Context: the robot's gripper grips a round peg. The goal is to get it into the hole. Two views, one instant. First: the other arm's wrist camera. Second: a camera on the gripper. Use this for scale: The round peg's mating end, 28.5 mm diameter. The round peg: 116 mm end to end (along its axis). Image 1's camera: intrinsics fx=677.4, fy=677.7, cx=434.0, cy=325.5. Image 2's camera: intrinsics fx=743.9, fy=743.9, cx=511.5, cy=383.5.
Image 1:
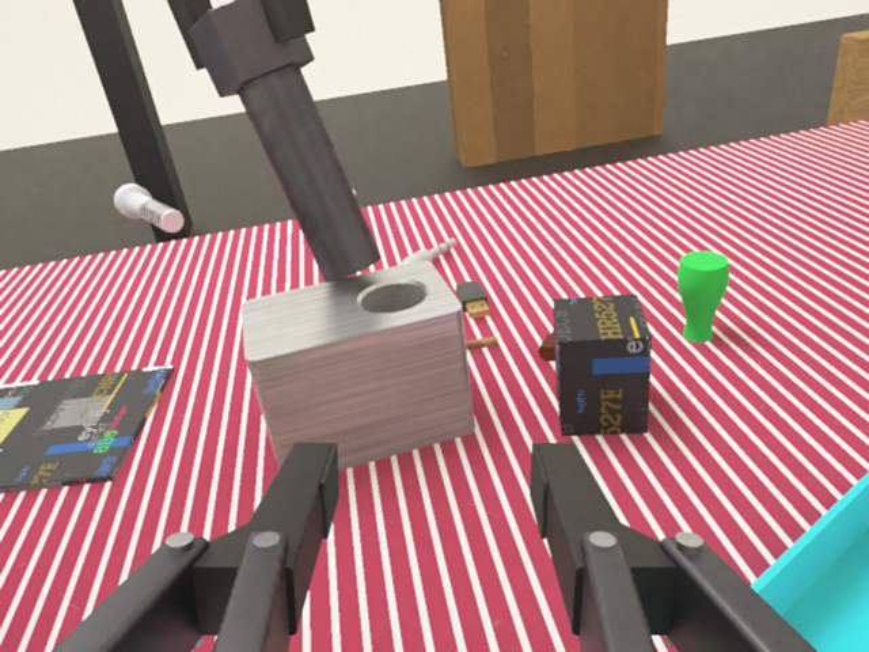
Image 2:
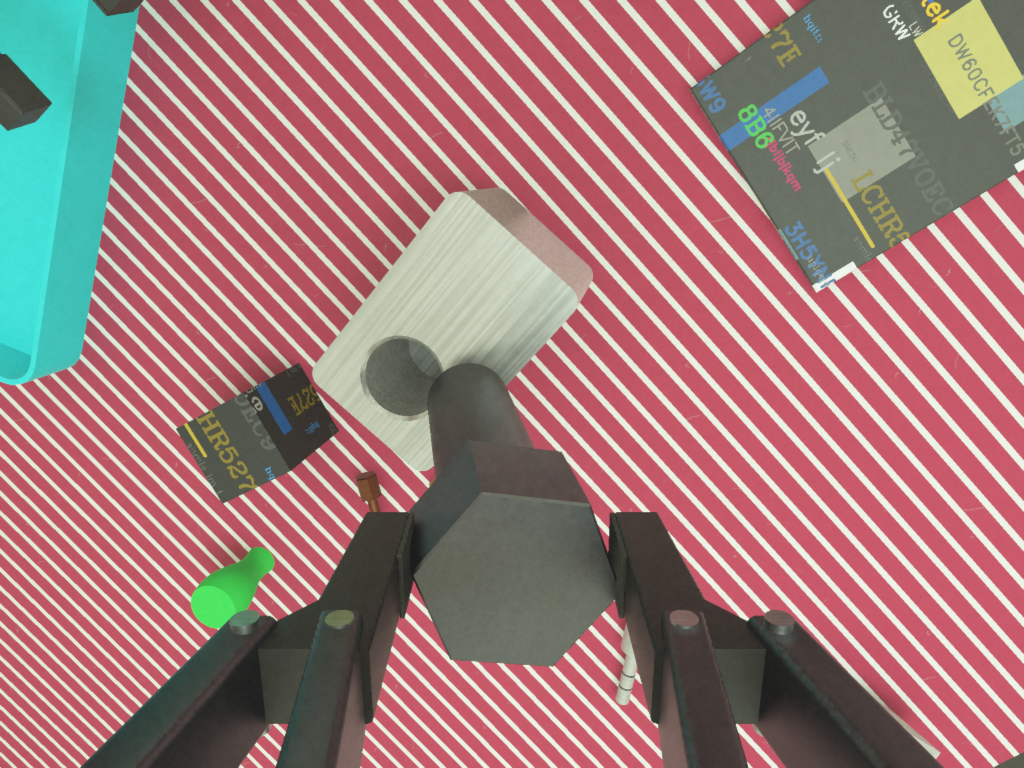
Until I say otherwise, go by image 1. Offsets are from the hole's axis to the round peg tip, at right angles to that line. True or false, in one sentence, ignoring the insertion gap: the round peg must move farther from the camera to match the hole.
False, it must not move farther from the camera.

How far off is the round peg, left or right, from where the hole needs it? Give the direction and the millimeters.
15.4 mm left

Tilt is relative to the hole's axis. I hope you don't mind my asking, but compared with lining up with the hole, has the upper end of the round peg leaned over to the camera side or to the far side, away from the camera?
Far side

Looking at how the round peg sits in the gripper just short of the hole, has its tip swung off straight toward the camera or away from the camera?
Its tip has swung 14° toward the camera.

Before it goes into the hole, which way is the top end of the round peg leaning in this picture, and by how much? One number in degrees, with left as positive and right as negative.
13°

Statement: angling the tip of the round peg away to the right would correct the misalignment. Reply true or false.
false
